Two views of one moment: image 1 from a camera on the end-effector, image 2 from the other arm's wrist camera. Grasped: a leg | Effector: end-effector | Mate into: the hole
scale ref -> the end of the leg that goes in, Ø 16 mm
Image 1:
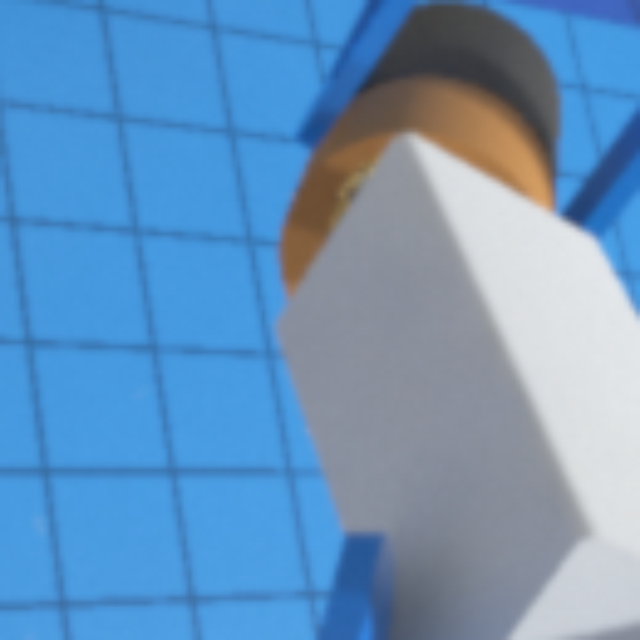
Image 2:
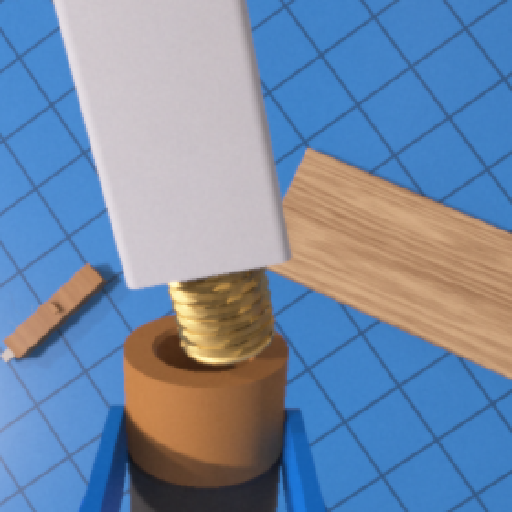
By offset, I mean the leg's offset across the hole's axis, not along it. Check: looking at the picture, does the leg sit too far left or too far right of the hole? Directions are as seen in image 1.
Too far left

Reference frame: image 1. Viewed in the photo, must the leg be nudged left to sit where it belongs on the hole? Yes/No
No

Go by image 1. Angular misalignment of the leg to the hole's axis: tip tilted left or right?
left

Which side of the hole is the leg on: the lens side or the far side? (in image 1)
the lens side

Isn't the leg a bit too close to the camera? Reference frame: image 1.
Yes
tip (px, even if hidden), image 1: (407, 219)
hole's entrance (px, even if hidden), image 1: (415, 263)
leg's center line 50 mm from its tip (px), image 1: (506, 442)
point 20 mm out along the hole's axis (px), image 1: (396, 342)
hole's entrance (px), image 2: (205, 346)
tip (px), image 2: (229, 337)
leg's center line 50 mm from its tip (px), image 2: (159, 14)
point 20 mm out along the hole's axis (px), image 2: (207, 235)
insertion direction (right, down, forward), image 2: [-0.01, 0.89, 0.46]
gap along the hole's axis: 0.43 cm
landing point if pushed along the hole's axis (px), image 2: (228, 361)
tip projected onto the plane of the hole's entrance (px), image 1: (411, 204)

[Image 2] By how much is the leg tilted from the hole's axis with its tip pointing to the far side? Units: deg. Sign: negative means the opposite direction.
8.2

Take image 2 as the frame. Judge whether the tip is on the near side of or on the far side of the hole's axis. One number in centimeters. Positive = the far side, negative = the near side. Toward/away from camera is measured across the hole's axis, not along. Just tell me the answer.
-0.53

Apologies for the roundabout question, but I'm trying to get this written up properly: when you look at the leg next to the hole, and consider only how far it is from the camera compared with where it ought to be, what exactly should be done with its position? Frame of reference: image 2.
Move it farther from the camera
